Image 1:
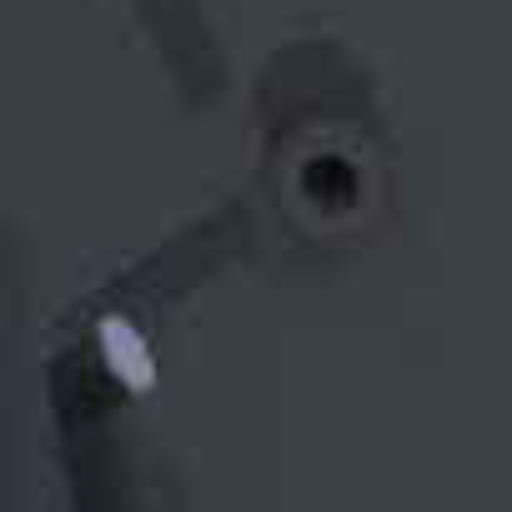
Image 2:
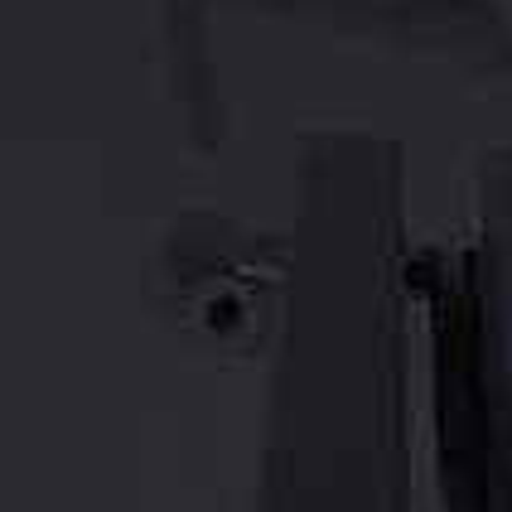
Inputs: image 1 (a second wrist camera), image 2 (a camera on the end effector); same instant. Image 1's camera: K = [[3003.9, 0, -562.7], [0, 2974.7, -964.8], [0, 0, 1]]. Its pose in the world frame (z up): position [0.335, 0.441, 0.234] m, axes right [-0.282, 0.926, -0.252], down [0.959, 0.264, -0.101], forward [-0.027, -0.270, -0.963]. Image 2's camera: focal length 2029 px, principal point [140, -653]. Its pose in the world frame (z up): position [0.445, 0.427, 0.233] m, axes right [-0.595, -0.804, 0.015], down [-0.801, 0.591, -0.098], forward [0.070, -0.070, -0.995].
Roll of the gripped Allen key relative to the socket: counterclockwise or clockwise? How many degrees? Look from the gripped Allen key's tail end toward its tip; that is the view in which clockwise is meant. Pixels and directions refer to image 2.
12 deg counterclockwise
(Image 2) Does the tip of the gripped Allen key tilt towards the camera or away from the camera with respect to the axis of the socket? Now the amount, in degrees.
15 deg away
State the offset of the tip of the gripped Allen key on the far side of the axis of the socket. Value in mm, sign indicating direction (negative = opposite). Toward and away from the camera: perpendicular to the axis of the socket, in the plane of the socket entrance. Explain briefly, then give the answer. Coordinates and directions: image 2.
Image 2: tip at [244, 253], socket at [225, 315]
Image 1: tip at [229, 228], socket at [330, 183]
Let g be the gap along the axis, d the offset away from image 2's camera, and s the offset to the right in image 2
s ≈ 2.6 mm
In image 2 it looks -4.8 mm out along the axis: 0.34 g + 0.94 d - 0.02 s = -4.8
In image 1 it looks 2.3 mm out along the axis: 0.25 g - 0.63 d - 0.73 s = 2.3
Solving: g = 2.1 mm, d = -5.8 mm
So: -5.8
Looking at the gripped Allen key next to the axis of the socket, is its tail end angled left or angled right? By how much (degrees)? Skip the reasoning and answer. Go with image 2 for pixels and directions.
14 deg right
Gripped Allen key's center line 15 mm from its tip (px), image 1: [134, 295]
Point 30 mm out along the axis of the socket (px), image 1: [350, 342]
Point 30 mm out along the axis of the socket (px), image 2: [247, 461]
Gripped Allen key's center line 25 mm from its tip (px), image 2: [325, 262]
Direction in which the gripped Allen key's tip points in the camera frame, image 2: [-0.21, 0.37, 0.90]
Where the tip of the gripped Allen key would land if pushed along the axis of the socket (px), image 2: [242, 245]
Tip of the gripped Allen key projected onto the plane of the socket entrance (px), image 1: [229, 217]
